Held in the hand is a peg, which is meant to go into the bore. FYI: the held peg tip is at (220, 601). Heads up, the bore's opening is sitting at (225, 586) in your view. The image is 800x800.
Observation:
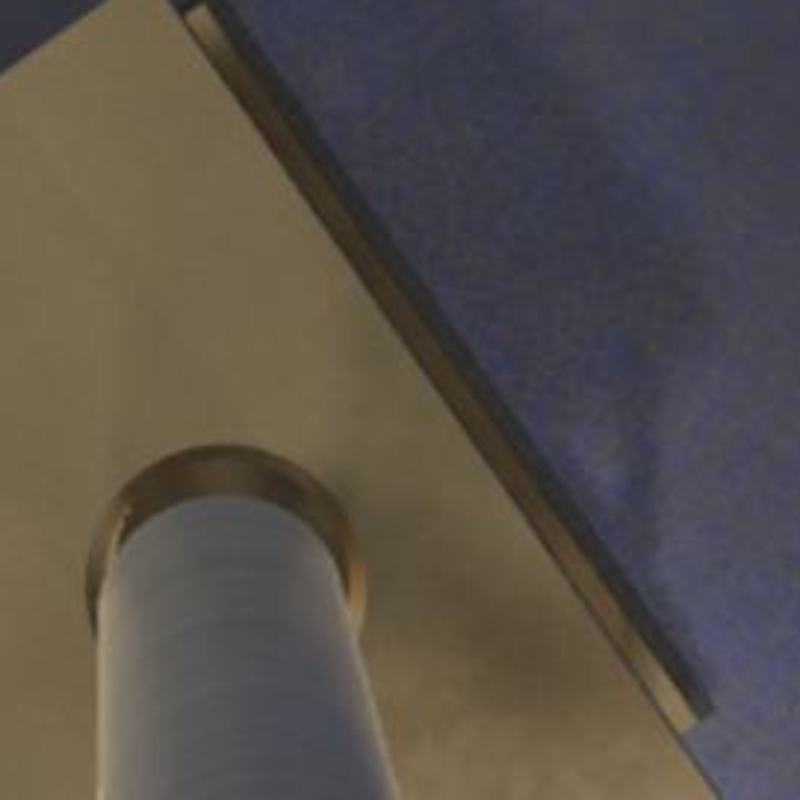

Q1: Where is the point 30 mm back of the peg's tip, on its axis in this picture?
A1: (241, 760)
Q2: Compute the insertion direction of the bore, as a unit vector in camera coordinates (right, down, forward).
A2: [0.06, 0.02, 1.00]
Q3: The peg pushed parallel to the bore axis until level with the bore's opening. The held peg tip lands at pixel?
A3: (225, 589)
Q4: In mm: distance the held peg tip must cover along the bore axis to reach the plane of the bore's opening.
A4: Can't tell exactly when looking along the axis: roughly 0 to 14 mm. A look from the side would settle it.
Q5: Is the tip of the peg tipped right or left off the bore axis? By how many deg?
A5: left, 9°
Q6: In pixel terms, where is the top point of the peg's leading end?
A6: (221, 506)
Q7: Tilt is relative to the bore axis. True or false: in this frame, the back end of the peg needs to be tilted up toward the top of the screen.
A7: True
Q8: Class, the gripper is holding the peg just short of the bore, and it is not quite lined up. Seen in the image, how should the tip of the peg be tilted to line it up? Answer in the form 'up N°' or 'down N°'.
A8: down 12°
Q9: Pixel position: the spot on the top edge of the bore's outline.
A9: (225, 461)
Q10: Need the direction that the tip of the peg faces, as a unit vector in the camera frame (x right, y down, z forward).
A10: [-0.10, -0.18, 0.98]
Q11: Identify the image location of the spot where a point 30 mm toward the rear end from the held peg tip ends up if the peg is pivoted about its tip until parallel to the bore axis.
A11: (182, 687)
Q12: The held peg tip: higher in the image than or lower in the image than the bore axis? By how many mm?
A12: lower, 0.3 mm
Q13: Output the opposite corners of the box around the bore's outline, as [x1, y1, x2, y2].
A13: [102, 462, 348, 710]
